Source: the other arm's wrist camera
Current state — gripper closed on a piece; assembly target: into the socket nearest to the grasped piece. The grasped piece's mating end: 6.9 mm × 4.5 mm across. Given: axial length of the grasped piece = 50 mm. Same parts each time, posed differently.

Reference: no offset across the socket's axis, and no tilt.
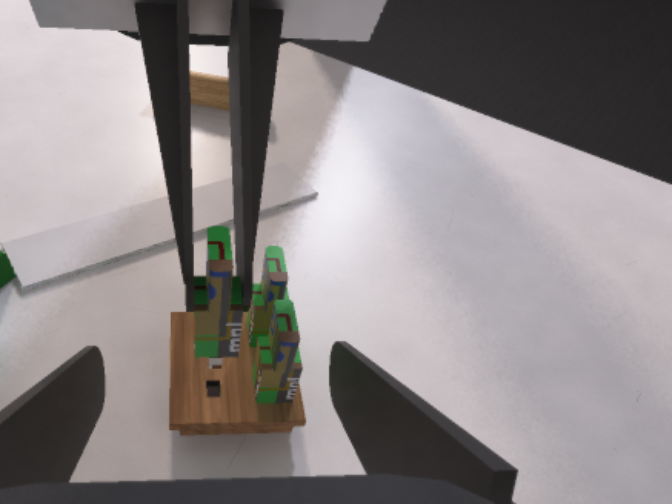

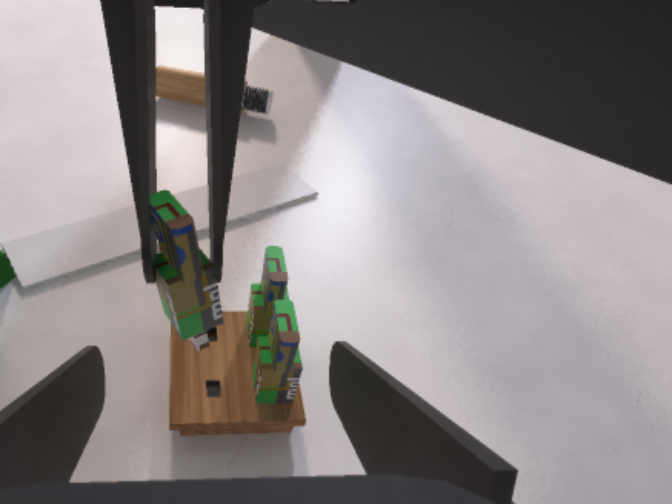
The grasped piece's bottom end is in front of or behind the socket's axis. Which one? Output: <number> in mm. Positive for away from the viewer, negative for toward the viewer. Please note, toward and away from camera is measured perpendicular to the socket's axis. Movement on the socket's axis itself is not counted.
-1
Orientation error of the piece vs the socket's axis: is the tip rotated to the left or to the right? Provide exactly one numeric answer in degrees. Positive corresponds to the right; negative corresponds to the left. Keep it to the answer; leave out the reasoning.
9
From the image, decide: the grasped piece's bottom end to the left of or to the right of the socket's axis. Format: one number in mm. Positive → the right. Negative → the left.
-5
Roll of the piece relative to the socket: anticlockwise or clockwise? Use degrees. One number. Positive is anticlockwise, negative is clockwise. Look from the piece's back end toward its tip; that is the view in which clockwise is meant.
24
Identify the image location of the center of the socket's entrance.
(213,388)
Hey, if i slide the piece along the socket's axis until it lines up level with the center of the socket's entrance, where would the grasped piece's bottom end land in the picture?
(199,389)
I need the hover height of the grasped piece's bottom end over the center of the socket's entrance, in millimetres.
28

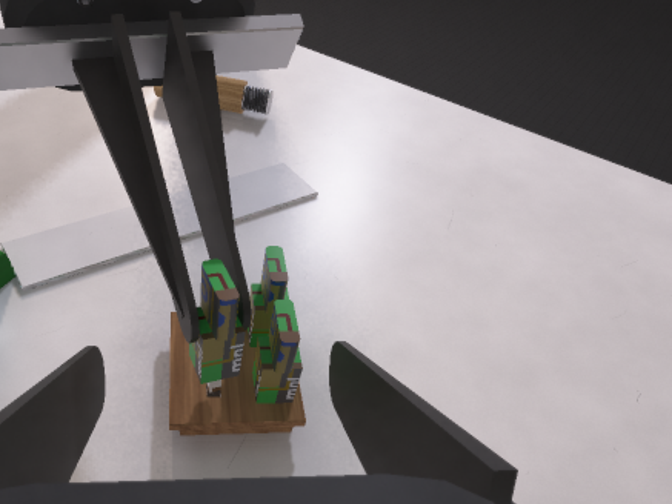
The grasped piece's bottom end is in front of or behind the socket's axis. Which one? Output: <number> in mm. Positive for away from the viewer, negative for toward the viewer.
-1
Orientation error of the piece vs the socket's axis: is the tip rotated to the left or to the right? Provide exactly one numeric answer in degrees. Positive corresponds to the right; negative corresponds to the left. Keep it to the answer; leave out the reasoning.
-1
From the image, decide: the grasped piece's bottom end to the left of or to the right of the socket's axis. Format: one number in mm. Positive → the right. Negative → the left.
-1
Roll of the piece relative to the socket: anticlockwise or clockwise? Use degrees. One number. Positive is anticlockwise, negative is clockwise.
15
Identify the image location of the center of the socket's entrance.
(213,388)
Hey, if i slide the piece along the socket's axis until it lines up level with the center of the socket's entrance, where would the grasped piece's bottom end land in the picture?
(211,391)
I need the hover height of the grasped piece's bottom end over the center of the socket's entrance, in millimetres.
5

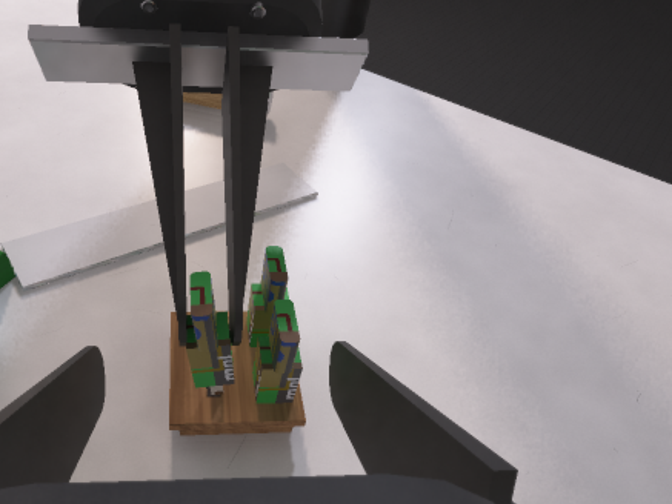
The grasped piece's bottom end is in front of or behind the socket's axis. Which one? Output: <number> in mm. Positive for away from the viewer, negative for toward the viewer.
0
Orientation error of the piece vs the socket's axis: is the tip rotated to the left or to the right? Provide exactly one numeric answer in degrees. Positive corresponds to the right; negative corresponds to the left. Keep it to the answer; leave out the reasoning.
7
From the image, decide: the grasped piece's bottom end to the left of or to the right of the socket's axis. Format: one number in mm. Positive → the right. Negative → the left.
1
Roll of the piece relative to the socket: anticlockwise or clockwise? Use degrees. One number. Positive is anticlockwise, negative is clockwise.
0
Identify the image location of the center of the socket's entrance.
(213,388)
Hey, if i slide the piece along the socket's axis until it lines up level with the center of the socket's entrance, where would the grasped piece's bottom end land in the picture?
(217,388)
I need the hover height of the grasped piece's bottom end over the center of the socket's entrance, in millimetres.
0

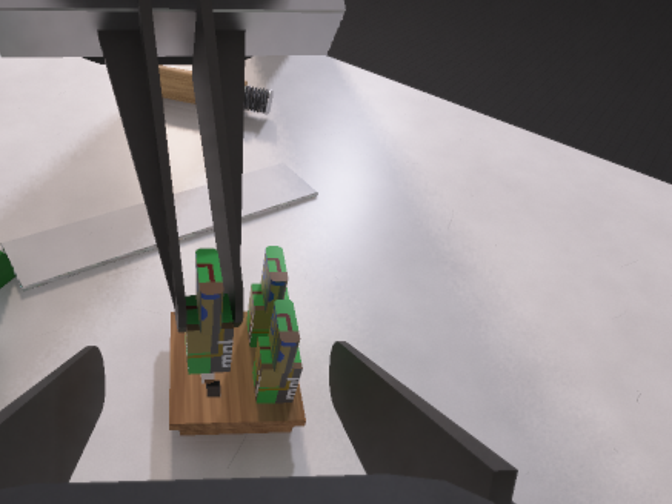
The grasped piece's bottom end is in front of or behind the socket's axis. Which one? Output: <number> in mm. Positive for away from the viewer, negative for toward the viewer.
-2
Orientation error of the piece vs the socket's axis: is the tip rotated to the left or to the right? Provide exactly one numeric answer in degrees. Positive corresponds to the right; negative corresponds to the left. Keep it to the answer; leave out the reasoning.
0
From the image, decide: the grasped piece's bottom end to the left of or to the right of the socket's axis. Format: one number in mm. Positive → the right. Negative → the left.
-3
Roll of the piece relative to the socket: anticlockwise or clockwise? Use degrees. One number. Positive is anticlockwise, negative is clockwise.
3
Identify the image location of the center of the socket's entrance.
(213,388)
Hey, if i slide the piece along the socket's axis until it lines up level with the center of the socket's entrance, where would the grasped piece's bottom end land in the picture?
(206,392)
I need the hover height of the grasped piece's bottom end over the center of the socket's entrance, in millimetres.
11

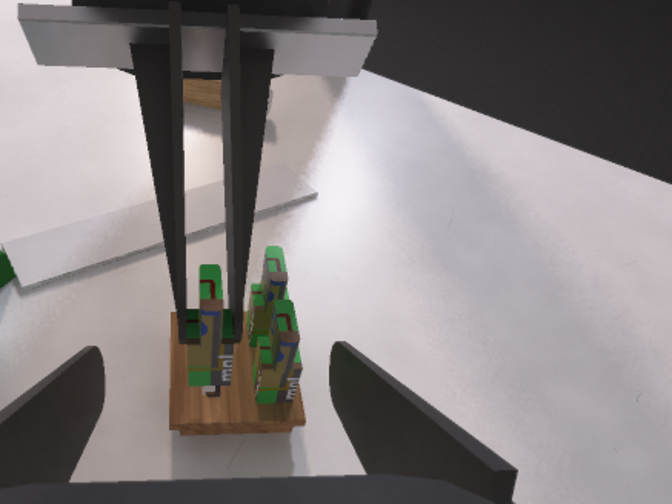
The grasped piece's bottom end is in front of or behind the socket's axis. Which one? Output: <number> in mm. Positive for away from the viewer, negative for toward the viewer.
-5
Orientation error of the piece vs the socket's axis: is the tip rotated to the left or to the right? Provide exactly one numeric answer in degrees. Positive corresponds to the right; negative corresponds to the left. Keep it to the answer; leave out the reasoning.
0
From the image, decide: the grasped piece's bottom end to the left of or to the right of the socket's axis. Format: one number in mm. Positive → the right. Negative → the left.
-2
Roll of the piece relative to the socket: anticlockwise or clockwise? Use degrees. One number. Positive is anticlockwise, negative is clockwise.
0
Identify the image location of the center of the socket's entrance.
(213,388)
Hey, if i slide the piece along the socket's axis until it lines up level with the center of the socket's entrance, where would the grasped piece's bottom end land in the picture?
(207,398)
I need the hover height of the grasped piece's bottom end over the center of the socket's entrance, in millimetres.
7

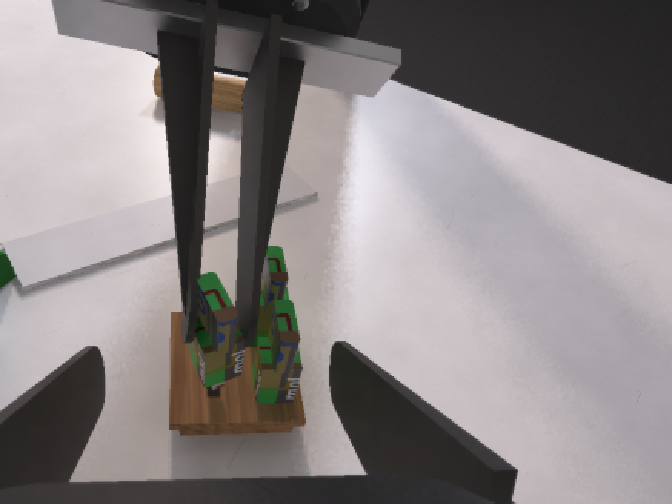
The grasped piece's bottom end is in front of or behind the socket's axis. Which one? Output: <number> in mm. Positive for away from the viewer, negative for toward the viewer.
1
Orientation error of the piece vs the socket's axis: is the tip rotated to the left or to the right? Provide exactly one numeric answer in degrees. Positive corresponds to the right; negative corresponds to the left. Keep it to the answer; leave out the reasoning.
1
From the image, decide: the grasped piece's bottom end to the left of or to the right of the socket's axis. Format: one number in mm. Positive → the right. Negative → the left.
0
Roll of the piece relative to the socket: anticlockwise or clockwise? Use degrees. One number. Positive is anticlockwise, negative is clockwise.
20
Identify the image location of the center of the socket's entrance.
(213,388)
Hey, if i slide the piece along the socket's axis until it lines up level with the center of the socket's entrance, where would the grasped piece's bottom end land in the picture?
(214,386)
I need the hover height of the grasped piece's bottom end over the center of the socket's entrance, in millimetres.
3
